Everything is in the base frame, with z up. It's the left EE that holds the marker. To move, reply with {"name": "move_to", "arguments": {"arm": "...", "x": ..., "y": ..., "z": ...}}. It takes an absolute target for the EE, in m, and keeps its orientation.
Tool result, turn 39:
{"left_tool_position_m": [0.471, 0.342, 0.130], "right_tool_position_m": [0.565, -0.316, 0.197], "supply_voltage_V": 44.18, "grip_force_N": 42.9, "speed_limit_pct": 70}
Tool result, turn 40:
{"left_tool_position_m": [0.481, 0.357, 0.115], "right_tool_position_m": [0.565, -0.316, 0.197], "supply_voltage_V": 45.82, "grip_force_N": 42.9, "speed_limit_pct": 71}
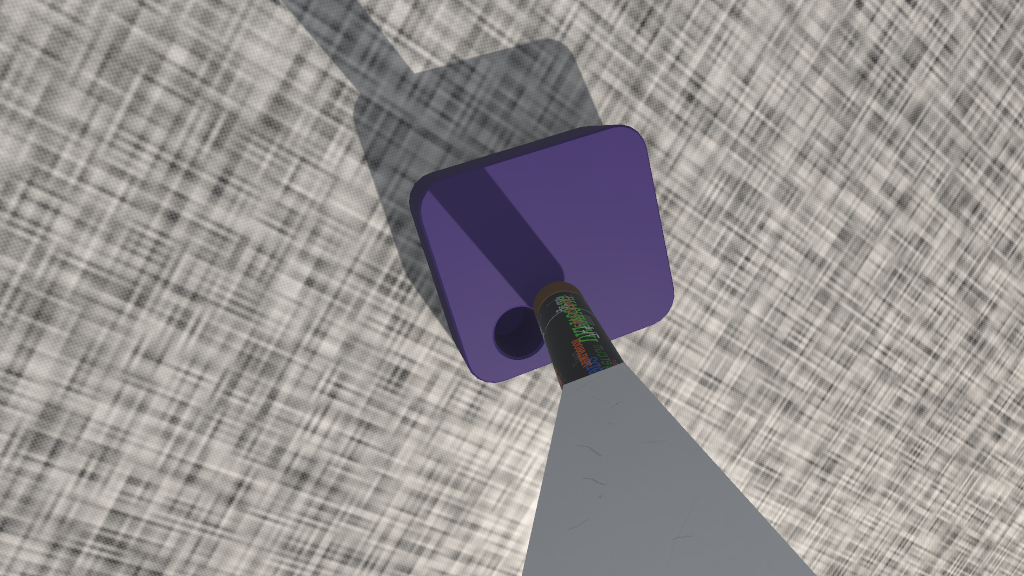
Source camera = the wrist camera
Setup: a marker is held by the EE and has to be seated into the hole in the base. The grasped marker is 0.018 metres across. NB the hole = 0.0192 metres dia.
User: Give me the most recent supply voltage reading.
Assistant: 45.82 V
